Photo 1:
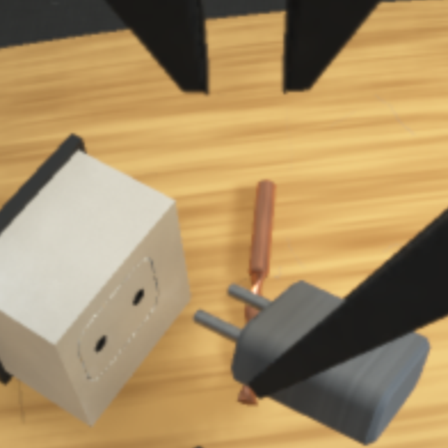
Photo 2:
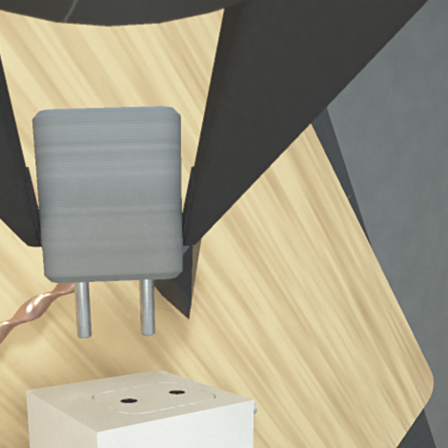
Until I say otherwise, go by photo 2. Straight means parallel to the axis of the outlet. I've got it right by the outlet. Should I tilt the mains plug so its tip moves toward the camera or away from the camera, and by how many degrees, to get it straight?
Tip toward the camera, 3.2°
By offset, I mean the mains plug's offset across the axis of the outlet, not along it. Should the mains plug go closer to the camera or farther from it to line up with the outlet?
Farther
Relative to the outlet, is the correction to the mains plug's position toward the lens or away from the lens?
Away from the lens
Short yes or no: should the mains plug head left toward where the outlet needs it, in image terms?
No
